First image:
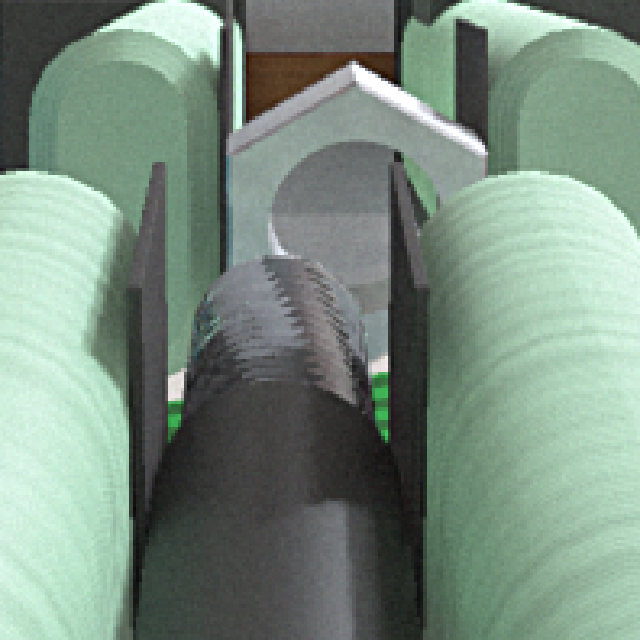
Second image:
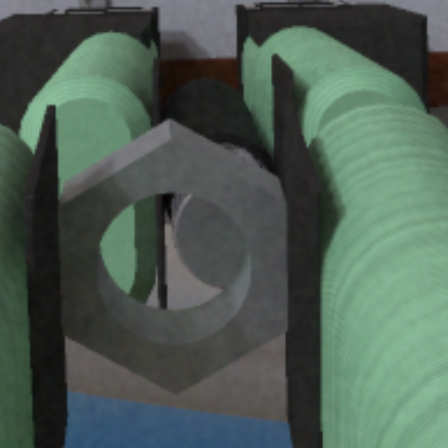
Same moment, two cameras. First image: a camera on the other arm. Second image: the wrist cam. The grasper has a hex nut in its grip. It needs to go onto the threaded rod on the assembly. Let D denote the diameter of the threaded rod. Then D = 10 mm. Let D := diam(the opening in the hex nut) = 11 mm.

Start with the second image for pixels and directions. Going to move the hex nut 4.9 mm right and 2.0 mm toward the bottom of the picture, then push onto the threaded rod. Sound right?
No. Swing the hex nut's rear end 4 degrees toward the top of the picture, pivoting on its leading end. Then make that move, and guide it straight on.
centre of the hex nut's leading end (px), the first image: [356, 228]
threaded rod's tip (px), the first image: [277, 335]
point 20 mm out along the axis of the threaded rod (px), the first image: [277, 239]
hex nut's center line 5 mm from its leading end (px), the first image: [353, 213]
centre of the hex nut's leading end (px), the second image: [172, 239]
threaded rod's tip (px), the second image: [230, 233]
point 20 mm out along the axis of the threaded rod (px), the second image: [240, 280]
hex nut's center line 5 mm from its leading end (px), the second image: [173, 256]
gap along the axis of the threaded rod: 14.7 mm
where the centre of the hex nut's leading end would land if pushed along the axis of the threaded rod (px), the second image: [171, 209]
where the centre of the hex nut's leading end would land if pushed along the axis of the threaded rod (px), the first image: [364, 298]

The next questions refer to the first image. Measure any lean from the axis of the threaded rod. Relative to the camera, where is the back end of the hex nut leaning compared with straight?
Away from the camera

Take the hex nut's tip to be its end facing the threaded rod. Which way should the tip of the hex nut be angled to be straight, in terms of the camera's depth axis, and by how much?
Away from the camera, 4°
